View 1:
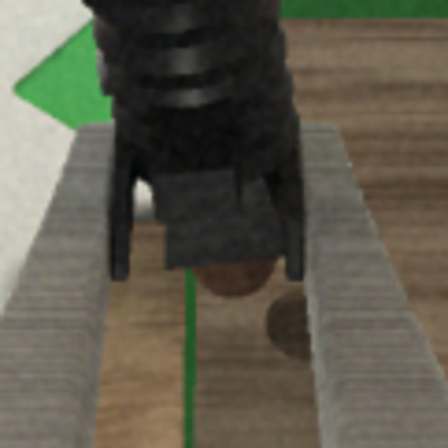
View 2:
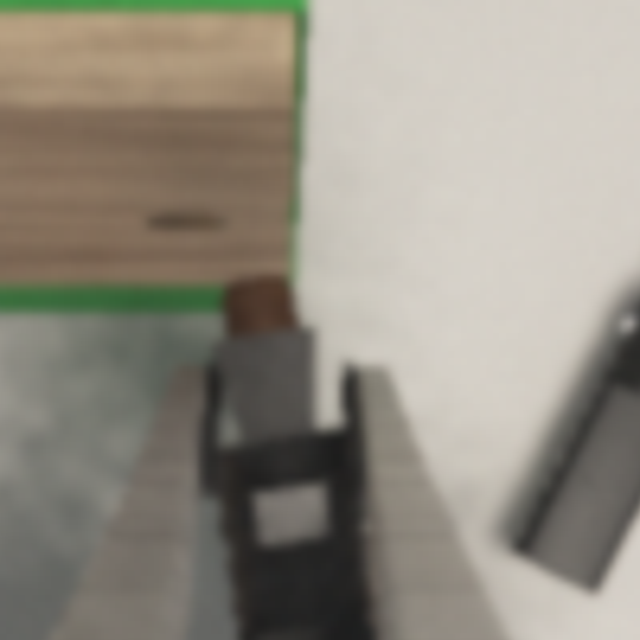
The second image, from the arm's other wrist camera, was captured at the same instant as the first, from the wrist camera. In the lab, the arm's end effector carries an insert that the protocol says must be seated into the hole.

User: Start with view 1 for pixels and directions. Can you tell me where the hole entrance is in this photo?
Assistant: (313, 323)

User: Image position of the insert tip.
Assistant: (237, 274)

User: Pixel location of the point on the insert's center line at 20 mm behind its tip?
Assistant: (204, 106)

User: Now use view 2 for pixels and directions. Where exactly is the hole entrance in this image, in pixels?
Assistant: (186, 222)

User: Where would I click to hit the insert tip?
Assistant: (255, 278)

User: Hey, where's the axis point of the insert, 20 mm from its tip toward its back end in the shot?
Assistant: (284, 466)

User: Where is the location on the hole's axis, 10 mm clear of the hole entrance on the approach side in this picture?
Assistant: (186, 317)

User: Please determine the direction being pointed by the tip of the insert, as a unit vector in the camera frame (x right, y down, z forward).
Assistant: [-0.15, -0.99, -0.01]

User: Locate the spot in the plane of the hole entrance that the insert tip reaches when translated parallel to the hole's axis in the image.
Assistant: (255, 224)

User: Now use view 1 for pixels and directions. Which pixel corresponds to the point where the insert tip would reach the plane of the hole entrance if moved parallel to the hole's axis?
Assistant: (236, 313)

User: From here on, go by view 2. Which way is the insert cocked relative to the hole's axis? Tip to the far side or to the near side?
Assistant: near side

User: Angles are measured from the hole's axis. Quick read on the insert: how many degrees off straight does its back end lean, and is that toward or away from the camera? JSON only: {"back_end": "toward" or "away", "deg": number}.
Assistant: {"back_end": "away", "deg": 6}

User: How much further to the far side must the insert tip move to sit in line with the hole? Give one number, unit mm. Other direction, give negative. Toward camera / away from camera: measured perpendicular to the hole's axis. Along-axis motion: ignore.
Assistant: -1

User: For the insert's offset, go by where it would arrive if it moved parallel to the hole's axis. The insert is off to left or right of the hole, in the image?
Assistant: Right

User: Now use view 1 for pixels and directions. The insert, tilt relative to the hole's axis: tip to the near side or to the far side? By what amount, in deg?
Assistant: 6° to the near side

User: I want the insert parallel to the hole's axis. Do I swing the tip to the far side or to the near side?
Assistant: far side
